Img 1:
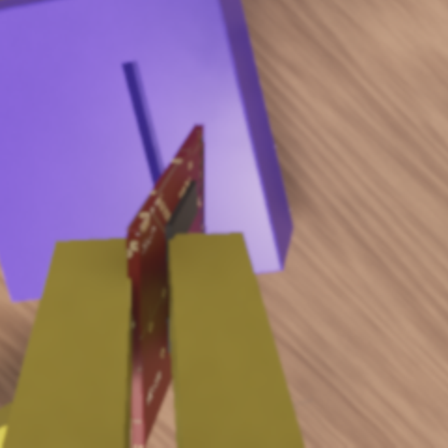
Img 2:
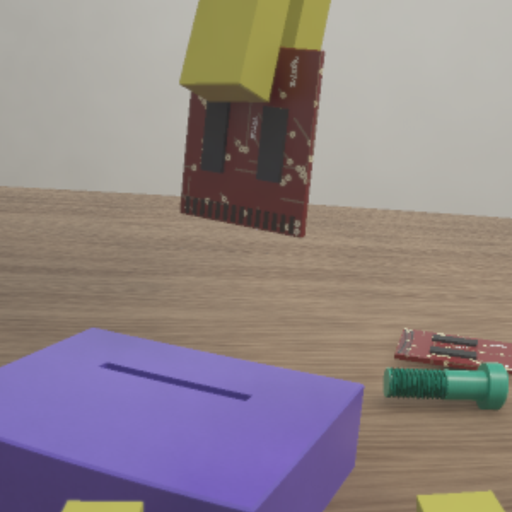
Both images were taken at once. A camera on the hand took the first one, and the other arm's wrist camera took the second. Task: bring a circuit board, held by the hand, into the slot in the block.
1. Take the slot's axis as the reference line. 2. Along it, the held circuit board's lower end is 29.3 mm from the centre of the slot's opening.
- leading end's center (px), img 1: [201, 209]
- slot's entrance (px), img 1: [148, 136]
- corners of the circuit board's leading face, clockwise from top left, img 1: [195, 123], [204, 123], [206, 292], [197, 291]
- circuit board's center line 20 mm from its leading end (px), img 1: [169, 273]
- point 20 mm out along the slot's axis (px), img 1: [116, 177]
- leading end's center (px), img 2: [239, 225]
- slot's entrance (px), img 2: [173, 381]
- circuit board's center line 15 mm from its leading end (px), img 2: [246, 151]
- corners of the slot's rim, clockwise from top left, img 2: [97, 366], [106, 362], [252, 395], [245, 401]
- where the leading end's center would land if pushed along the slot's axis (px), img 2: [228, 362]
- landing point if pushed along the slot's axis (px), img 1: [234, 143]
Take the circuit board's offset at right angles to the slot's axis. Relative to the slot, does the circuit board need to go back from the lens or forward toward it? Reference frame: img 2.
Forward toward the lens, 14.2 mm.
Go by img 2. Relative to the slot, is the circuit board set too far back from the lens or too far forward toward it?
Too far back from the lens, 14.2 mm.
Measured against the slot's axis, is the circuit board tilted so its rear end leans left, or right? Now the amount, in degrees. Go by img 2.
0.0°
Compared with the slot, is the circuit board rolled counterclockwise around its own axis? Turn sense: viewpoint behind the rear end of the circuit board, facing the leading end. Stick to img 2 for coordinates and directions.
no
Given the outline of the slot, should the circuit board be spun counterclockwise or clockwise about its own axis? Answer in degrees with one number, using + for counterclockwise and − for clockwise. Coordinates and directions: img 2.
13.0
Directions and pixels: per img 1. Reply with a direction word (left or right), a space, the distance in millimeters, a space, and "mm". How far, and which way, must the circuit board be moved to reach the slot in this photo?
left 17.9 mm
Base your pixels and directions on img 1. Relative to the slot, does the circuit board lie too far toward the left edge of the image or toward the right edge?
It lies too far toward the right edge.
